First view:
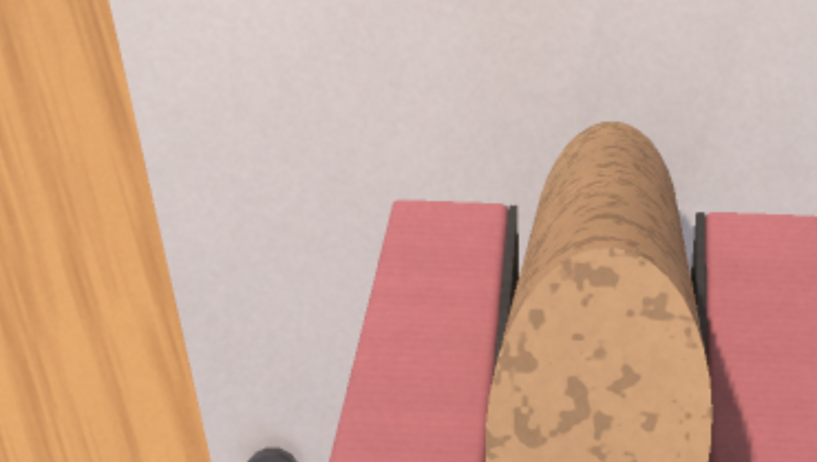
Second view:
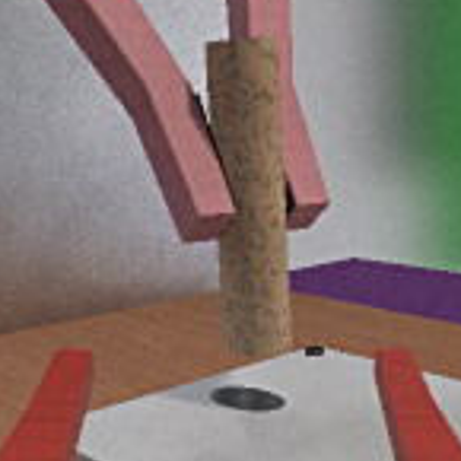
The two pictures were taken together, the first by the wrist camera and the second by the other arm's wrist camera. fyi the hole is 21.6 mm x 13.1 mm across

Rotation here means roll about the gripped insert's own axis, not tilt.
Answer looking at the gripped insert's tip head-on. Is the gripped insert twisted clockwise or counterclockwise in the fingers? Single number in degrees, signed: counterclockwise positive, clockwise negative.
2
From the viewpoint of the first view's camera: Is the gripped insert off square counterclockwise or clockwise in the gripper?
Clockwise
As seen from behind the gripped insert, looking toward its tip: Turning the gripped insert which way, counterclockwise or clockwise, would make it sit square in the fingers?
Counterclockwise
